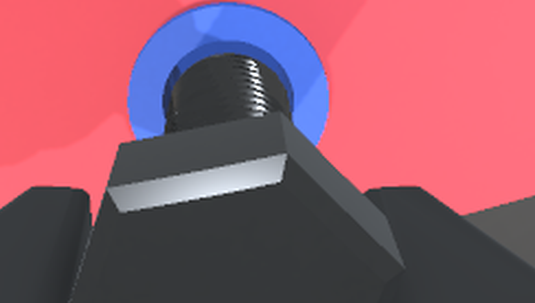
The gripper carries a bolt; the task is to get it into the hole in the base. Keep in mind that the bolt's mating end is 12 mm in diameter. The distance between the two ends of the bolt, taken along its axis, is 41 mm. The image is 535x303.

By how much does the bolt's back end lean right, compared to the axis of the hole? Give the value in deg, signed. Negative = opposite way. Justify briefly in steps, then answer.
Tip at (228, 107)
30 mm back along its center line: (230, 239)
If it were straight, that would be at (230, 237)
The difference has a component of 0.0 px left
At about 14.42 px/mm, that's 0.0 / 14.42 = 0.0 mm
Its back end leans asin(0.0 / 30) = 0° that way
=> 0
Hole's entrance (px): (228, 103)
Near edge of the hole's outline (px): (227, 40)
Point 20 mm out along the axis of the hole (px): (228, 177)
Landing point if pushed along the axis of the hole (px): (228, 103)
